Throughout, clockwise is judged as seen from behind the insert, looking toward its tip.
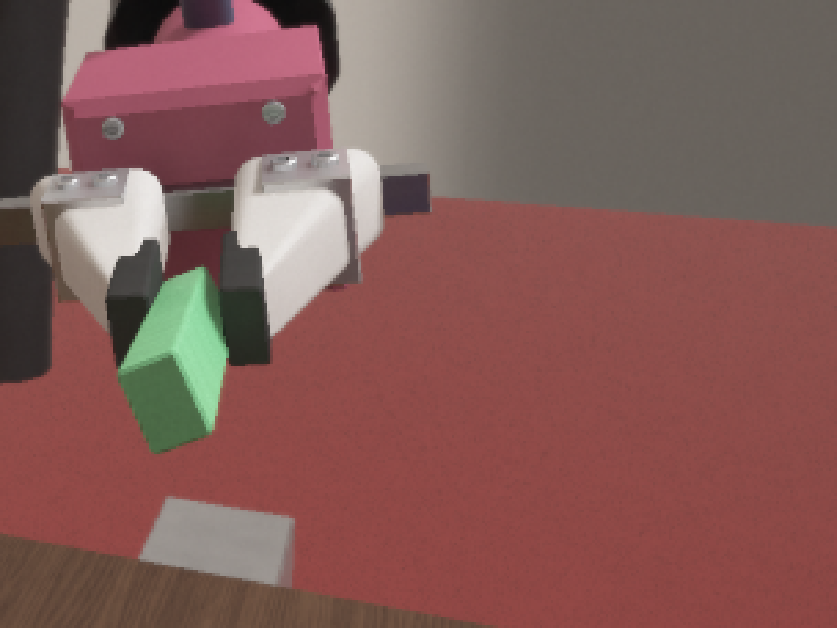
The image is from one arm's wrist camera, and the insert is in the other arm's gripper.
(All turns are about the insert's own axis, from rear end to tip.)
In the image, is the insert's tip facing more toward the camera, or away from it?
toward
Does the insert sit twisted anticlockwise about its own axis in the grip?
no
